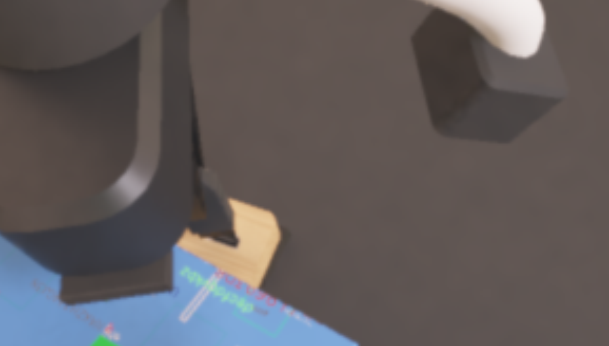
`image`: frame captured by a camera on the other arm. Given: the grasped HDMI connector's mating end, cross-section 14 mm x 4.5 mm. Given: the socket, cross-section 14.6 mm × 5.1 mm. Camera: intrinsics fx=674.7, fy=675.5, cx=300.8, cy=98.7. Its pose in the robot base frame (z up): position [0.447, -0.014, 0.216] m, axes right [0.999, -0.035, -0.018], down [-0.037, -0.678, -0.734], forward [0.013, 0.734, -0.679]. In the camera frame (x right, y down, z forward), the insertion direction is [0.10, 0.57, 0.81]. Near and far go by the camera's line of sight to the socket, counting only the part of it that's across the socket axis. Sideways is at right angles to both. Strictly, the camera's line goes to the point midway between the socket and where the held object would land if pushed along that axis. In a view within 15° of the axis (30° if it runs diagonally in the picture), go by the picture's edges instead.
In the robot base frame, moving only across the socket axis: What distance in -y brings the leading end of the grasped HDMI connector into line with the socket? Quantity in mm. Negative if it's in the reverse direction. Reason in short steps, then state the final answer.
Move right ≈ 0.7 mm, along [0.90, 0.41, 0.17]
Move away from the camera ≈ -0.8 mm, along [-0.43, 0.89, 0.15]
y: 0.7 × 0.41 + -0.8 × 0.89 = -0.4 mm
=> 0.4
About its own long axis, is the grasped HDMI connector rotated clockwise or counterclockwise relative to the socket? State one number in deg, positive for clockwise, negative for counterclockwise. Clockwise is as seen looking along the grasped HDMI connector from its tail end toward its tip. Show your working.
Across its tip, its midline runs from (200, 233) to (235, 228)
Matched to the socket, that would run from (202, 225) to (233, 237)
So it's rolled about 28° counterclockwise
=> -28
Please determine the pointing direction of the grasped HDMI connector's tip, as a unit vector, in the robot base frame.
[0.10, 0.25, -0.96]
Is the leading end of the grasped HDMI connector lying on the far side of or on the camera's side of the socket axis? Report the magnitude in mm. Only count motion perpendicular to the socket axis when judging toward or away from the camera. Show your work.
Tip at (217, 231), socket at (222, 236)
Gap along the axis ≈ 4.3 mm
Pushed straight in, it lands at (220, 235)
Its miss has a component of 1.8 px away from the camera
Scale that way ≈ 2.27 px/mm
Offset = 1.8 / 2.27 = 0.8 mm
=> far side, 0.8 mm
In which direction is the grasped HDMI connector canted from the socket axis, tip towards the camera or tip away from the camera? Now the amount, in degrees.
away, 2°
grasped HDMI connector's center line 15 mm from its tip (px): (209, 216)
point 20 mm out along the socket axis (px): (211, 214)
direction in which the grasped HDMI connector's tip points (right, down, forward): [0.11, 0.53, 0.84]
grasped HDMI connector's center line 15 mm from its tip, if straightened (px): (209, 214)
